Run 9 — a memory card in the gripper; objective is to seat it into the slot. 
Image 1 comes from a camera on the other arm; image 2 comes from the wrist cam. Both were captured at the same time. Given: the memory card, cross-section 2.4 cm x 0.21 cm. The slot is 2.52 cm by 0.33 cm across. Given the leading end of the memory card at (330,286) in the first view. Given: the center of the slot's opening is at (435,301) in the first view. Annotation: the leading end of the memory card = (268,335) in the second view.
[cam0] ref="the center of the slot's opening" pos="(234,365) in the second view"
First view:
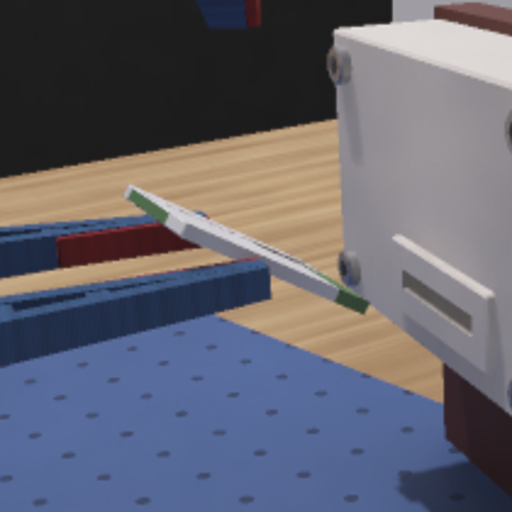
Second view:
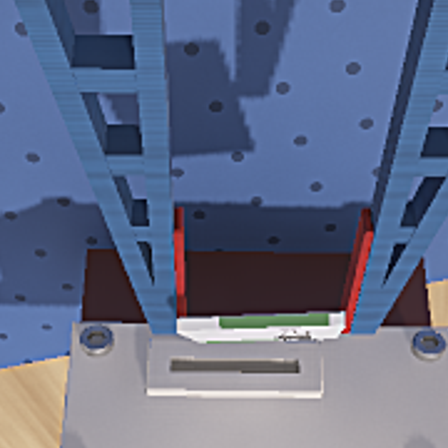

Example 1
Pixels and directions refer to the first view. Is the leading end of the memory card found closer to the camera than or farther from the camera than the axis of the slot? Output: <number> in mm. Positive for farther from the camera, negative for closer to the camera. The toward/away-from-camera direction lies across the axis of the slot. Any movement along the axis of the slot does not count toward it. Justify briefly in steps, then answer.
The first view: leading end at (330,286), slot at (435,301)
The second view: leading end at (268,335), slot at (234,365)
Let g be the gap along the axis, d the offset away from the first view's camera, and s the offset downward in the first view
s ≈ -5.0 mm
In the first view it looks 15.3 mm out along the axis: 0.92 g + 0.39 d + 0.01 s = 15.3
In the second view it looks 5.7 mm across the axis (right is positive): 0.92 d - 0.39 s = 5.7
Solving: g = 15.0 mm, d = 4.1 mm
=> 4.1
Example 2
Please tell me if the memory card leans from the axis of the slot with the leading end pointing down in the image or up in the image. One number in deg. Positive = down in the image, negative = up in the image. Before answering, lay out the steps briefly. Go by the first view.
Leading end at (330,286)
30 mm back along its center line: (164,214)
If it were straight, that would be at (137,318)
The difference has a component of 96.0 px up in the image
At about 6.98 px/mm, that's 96.0 / 6.98 = 13.8 mm
Its tail end leans asin(13.8 / 30) = 27° that way, so its leading end points down in the image
=> 27
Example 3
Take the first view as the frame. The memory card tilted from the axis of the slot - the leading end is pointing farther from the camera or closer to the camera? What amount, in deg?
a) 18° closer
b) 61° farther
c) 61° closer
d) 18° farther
d
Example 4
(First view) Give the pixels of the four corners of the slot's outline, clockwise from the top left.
(402,268), (471,316), (472,337), (402,288)
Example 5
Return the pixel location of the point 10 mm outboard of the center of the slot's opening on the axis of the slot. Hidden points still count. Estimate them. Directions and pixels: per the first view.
(375,311)
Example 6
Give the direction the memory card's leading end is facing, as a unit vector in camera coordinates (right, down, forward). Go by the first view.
[0.77, 0.36, 0.53]
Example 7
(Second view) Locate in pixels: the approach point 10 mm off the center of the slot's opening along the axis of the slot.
(236,335)
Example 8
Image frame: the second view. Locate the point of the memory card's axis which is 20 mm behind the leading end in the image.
(263,327)
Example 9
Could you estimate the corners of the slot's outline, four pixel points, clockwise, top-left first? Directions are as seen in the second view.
(170,357), (299,359), (299,373), (170,371)
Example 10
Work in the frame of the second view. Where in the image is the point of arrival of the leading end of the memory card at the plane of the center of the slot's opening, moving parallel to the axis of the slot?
(263,380)
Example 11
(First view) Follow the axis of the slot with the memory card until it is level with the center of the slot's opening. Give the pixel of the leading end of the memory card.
(419,271)
